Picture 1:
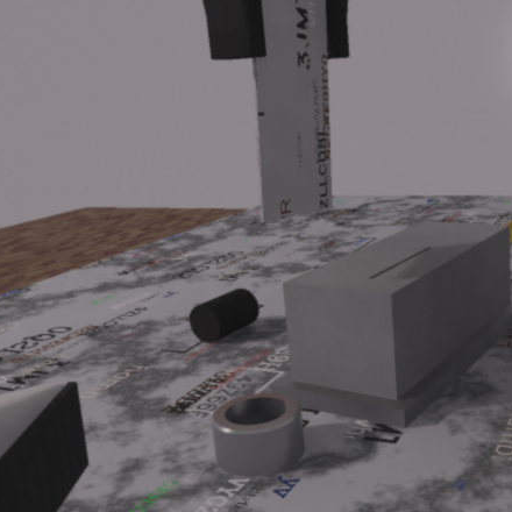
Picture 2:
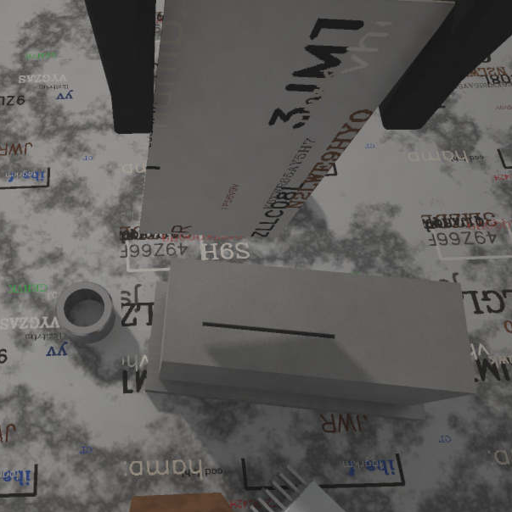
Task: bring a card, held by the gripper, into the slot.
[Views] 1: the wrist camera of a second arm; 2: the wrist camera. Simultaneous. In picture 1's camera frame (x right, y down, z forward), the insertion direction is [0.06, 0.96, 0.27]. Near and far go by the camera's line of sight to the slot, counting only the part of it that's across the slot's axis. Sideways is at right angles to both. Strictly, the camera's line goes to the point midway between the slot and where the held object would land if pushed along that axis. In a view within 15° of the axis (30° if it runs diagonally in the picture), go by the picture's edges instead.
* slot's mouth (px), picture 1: (402, 261)
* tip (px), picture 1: (299, 214)
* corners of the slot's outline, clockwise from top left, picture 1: (368, 277), (428, 247), (431, 247), (372, 278)
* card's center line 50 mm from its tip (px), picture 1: (294, 81)
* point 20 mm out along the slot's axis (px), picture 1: (400, 213)
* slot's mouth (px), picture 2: (268, 330)
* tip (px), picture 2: (208, 234)
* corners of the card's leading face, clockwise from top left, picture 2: (142, 231), (273, 235), (273, 237), (142, 233)
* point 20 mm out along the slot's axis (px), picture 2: (284, 314)
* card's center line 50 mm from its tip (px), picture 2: (250, 139)
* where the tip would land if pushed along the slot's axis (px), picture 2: (200, 263)
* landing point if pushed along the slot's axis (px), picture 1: (305, 274)
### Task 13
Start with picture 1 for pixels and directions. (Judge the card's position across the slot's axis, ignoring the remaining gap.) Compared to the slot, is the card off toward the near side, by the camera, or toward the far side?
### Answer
Toward the near side, 10.6 mm.
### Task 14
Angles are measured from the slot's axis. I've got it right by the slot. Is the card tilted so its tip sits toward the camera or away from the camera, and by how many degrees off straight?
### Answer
Tip toward the camera, 3.5°
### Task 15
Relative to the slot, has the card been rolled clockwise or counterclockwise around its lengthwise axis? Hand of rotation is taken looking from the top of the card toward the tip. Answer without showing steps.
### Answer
counterclockwise
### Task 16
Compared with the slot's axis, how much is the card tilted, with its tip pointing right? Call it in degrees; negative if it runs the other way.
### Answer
-2.3
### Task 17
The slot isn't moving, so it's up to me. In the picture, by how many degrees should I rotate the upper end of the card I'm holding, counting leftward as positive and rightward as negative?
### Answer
2.3°
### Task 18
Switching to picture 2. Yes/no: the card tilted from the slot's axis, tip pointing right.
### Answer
no
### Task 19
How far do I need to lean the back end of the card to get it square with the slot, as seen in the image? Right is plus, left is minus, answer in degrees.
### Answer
-3.8°
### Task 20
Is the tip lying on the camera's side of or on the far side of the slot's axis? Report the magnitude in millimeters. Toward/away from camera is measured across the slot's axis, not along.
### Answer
far side, 13.2 mm
